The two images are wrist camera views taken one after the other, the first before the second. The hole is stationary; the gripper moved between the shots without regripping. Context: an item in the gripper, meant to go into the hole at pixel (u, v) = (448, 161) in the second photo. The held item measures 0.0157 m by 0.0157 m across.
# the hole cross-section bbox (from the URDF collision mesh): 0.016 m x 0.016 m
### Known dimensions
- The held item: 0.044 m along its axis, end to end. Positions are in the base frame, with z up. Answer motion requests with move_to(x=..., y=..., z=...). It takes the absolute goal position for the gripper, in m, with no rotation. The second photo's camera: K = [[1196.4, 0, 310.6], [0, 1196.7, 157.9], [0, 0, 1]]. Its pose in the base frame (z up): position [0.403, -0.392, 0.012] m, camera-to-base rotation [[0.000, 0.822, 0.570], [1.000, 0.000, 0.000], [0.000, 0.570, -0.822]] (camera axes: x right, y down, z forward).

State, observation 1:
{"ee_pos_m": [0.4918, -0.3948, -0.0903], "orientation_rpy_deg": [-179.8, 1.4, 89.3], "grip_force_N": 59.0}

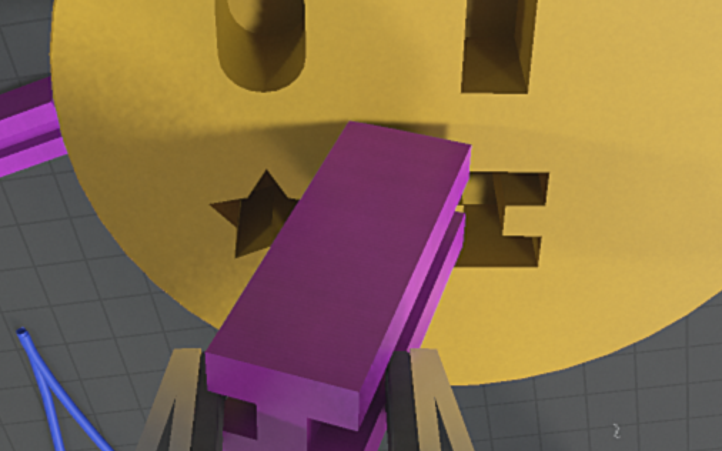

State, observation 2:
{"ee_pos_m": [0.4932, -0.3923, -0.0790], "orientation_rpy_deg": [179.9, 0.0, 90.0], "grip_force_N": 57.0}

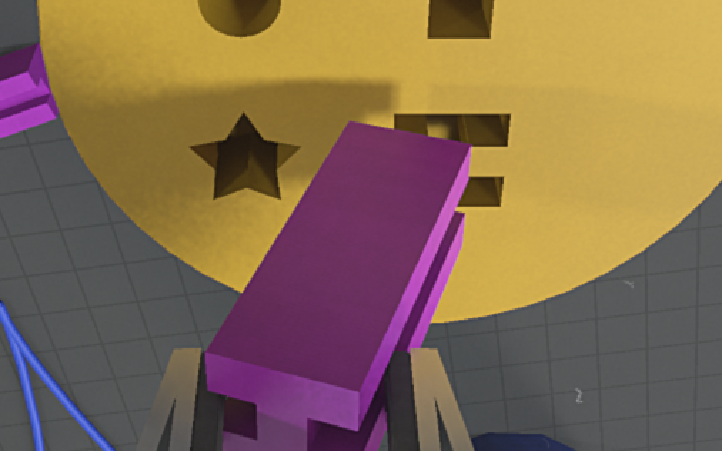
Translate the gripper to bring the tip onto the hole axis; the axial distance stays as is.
move_to(x=0.4997, y=-0.3851, z=-0.0790)

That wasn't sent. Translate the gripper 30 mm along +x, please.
move_to(x=0.5232, y=-0.3923, z=-0.0790)
